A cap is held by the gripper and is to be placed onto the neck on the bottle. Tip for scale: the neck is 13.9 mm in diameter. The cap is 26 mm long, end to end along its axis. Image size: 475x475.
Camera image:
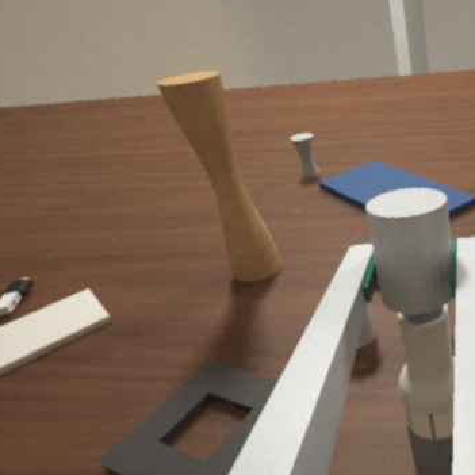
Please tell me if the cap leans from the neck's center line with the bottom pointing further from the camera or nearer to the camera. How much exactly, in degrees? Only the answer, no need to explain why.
5° nearer
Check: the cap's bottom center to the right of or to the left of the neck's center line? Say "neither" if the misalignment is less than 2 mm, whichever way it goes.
neither
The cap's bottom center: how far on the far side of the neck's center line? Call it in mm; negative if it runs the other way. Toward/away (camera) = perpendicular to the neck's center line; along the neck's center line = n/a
-1.9
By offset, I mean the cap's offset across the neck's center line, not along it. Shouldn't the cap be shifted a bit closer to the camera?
No
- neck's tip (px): [422, 310]
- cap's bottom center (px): [418, 293]
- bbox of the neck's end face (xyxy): [397, 294, 447, 327]
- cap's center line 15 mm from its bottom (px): [411, 241]
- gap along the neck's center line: 7.2 mm
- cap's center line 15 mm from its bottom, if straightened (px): [410, 244]
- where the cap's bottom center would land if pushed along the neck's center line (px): [421, 315]
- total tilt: 5°
